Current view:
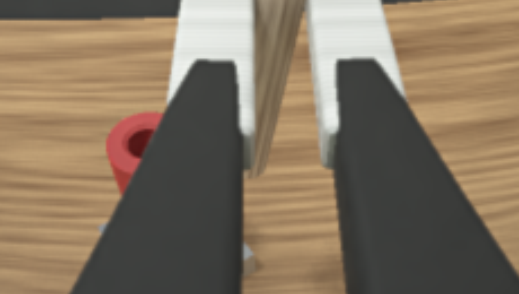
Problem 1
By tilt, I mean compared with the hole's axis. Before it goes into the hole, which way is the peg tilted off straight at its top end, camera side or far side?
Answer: Far side

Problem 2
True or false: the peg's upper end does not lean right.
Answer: false

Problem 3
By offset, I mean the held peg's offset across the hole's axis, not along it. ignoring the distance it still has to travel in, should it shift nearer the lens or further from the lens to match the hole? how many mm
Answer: further from the lens, 16.0 mm

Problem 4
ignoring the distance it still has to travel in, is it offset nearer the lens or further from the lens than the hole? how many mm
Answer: nearer the lens, 16.0 mm

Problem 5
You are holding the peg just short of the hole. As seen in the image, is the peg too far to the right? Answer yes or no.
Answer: Yes
